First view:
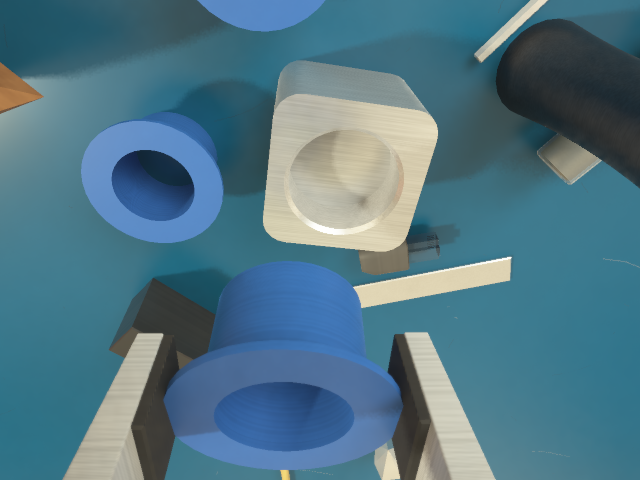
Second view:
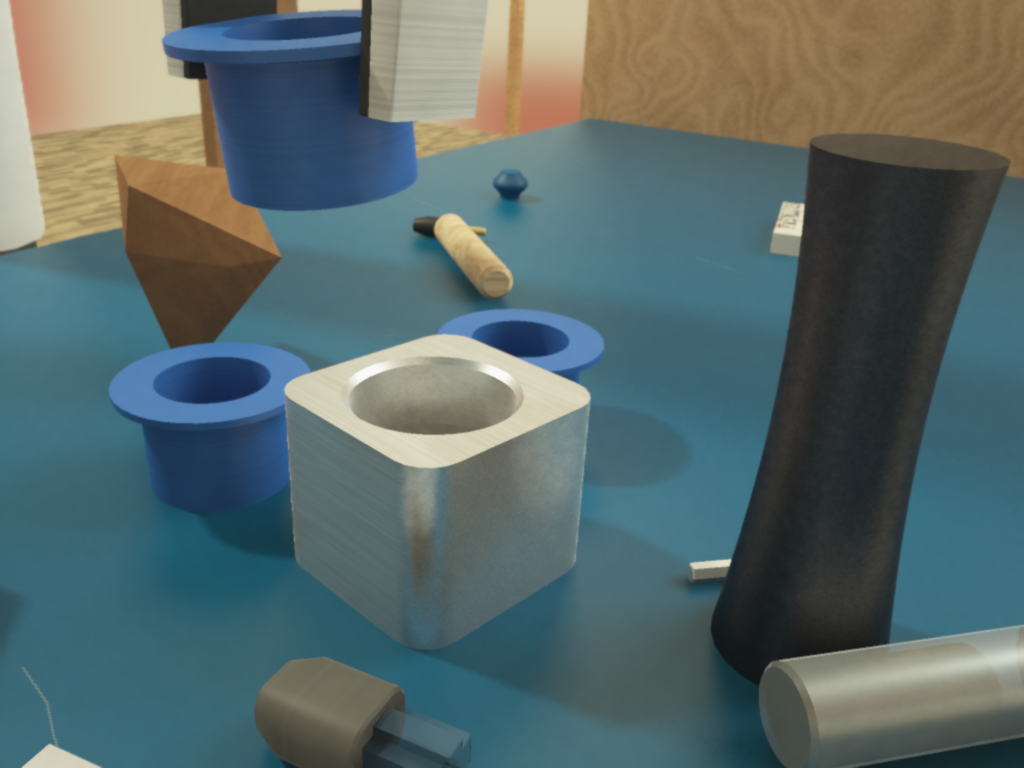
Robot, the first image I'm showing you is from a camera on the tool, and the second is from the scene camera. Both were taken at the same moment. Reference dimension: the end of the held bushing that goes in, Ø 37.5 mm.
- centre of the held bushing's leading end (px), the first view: (290, 312)
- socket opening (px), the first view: (344, 184)
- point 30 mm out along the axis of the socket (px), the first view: (353, 234)
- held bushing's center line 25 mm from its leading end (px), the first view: (285, 401)
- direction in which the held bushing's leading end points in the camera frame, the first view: [-0.01, -0.64, 0.77]
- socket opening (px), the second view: (433, 392)
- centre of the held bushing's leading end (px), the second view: (325, 181)
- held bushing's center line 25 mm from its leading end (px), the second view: (306, 51)
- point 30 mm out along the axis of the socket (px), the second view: (434, 263)
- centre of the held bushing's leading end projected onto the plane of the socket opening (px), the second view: (333, 388)
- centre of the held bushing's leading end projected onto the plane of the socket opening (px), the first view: (292, 219)
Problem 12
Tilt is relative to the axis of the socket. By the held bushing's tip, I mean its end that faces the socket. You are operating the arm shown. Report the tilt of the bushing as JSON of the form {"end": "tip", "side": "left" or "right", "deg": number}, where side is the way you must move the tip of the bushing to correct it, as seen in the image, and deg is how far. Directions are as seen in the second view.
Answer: {"end": "tip", "side": "left", "deg": 5.6}
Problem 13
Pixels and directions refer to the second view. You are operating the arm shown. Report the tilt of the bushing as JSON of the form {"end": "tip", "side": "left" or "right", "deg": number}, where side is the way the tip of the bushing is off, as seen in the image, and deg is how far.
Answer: {"end": "tip", "side": "right", "deg": 5.6}
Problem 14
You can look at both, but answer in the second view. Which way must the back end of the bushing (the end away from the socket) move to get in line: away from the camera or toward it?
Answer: Away from the camera
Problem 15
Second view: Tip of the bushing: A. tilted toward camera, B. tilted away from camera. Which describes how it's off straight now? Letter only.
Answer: B
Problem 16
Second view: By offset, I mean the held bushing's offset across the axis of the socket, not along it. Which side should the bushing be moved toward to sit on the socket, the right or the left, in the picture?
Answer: right
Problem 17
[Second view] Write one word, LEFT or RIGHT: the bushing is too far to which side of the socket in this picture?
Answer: LEFT
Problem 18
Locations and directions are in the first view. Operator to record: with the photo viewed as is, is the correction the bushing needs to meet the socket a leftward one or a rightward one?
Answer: Rightward
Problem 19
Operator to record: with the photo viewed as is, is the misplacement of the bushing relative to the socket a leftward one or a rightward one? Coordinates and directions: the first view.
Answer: Leftward
